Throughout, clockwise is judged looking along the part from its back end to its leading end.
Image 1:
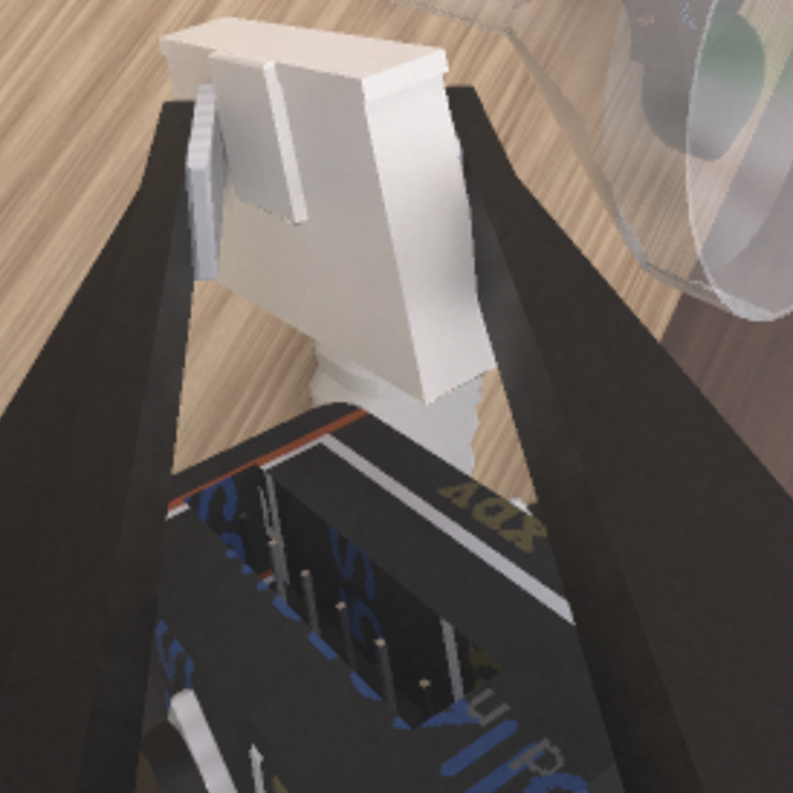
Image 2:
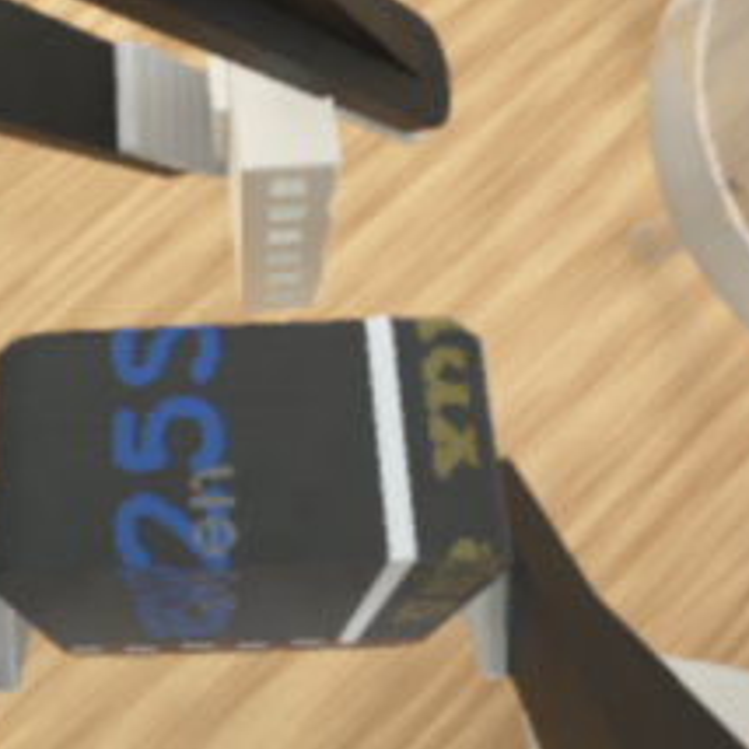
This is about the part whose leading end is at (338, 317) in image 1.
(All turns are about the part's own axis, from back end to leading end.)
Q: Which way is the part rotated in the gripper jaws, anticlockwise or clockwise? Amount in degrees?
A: Anticlockwise, 32°

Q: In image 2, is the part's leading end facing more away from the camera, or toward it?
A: Toward

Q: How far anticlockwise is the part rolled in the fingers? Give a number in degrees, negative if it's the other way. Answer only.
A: 32
